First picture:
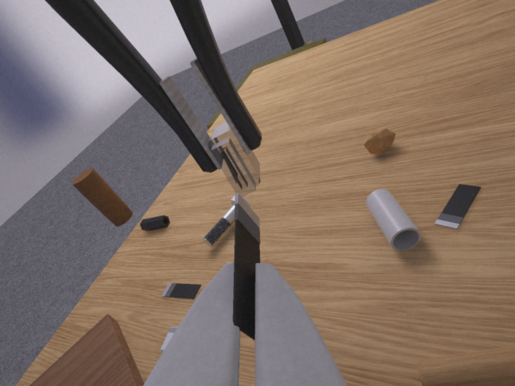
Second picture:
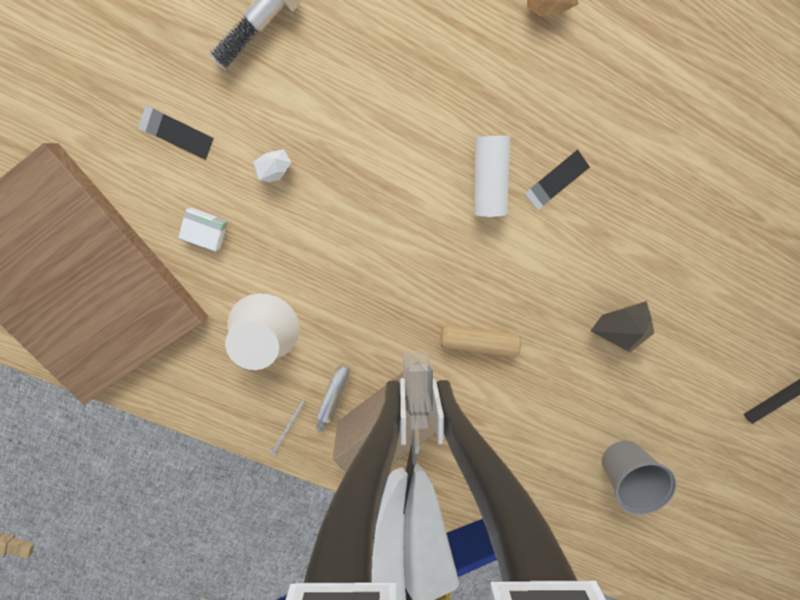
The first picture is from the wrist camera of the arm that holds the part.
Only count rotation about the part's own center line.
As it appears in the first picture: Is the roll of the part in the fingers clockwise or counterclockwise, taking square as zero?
Counterclockwise
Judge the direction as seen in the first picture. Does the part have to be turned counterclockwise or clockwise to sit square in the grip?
Clockwise
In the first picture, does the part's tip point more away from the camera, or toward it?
Away
